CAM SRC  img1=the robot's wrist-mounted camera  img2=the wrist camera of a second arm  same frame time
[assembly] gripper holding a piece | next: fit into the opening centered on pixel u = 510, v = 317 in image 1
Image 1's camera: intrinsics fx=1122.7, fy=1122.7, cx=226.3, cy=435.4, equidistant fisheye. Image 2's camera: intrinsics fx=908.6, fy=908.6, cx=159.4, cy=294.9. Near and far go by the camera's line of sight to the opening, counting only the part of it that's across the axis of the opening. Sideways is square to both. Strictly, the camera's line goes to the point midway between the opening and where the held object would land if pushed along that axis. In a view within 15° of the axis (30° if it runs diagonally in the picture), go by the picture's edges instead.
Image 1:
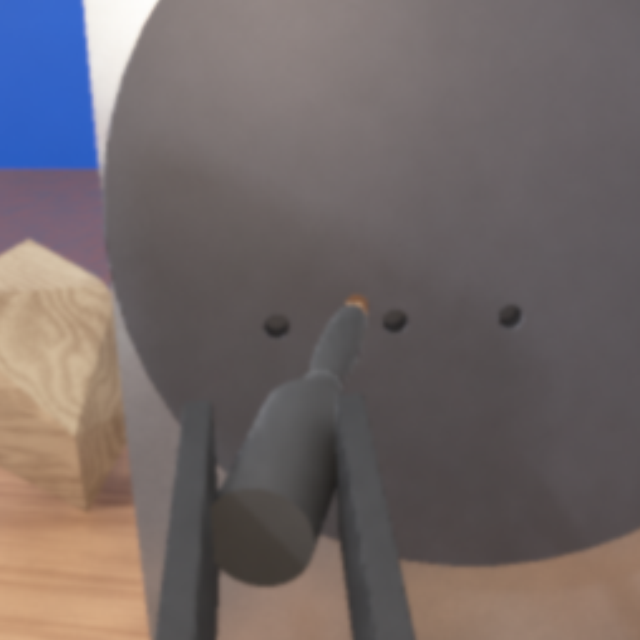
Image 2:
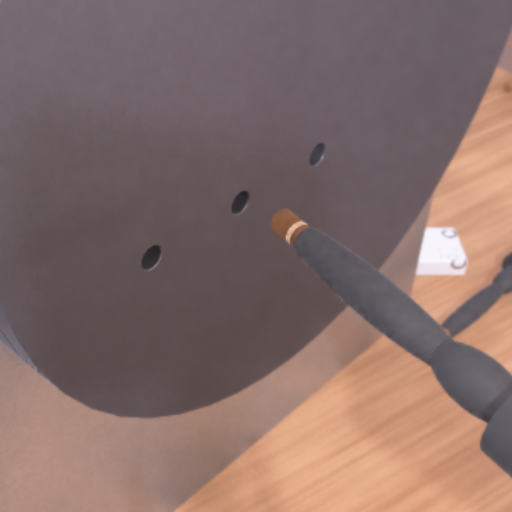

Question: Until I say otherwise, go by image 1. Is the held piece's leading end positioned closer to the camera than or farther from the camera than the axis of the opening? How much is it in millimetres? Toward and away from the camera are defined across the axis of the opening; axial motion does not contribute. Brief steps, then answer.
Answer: Image 1: tip at (357,305), opening at (510,317)
Image 2: tip at (280,219), opening at (317,154)
Let g be the gap along the axis, d the offset away from image 1's camera, and s the offset to the right in image 1
s ≈ -24.8 mm
In image 1 it looks -16.8 mm out along the axis: 0.39 g + 0.91 d + 0.13 s = -16.8
In image 2 it looks -0.7 mm out along the axis: 0.88 g + 0.43 d + 0.22 s = -0.7
Solving: g = 16.1 mm, d = -21.8 mm
So: 21.8 mm closer
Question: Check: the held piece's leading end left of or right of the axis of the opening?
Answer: left
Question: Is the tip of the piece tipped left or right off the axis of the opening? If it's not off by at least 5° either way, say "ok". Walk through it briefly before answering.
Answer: Tip at (357,305)
50 mm back along its center line: (307,422)
If it were straight, that would be at (389,420)
The difference has a component of 74.1 px left
At about 7.29 px/mm, that's 74.1 / 7.29 = 10.2 mm
Its tail end leans asin(10.2 / 50) = 12° that way, so its tip points right
So: right
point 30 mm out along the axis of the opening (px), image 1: (547,374)
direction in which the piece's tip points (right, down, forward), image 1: [0.24, -0.42, 0.87]
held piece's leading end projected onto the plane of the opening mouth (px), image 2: (209,181)
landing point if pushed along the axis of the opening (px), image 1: (349,279)
